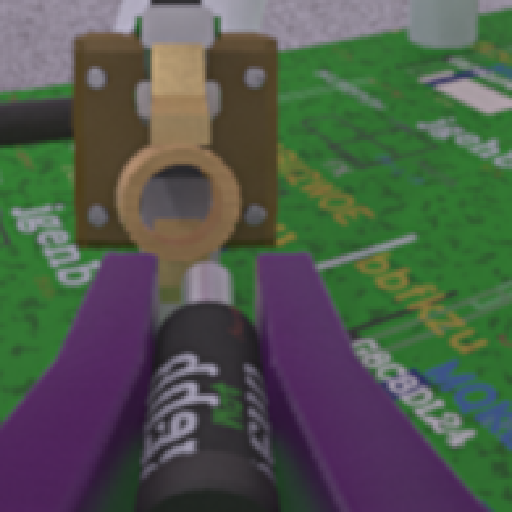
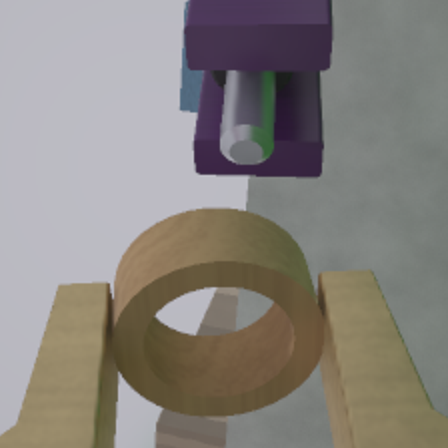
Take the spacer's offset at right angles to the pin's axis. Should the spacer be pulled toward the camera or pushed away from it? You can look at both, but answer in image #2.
pushed

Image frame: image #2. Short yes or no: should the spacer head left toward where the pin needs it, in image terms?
No

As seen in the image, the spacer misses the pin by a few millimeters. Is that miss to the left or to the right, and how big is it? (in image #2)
To the left, 2.9 mm

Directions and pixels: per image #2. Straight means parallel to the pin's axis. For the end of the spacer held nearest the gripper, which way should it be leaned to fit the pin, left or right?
left

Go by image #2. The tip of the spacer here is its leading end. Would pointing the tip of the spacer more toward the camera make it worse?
No
